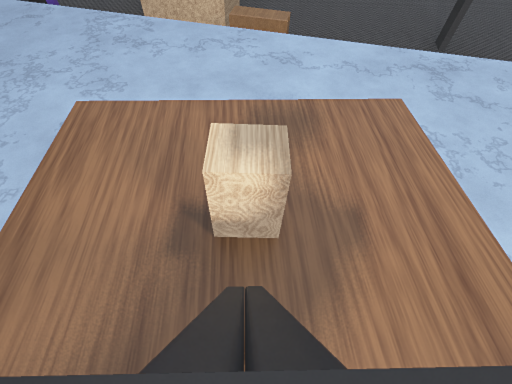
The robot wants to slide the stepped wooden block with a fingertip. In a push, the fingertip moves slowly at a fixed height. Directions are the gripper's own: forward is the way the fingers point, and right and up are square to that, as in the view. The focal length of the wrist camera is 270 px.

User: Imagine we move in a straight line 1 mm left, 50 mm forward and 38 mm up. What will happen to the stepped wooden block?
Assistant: It slides along with almost no turn.

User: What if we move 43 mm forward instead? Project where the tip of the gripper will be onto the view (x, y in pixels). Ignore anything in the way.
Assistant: (245, 244)

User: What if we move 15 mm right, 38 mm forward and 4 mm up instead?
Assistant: (273, 240)

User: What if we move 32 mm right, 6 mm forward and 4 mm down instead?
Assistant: (319, 289)

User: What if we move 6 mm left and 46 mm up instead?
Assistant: (228, 179)

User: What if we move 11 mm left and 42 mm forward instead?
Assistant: (224, 244)
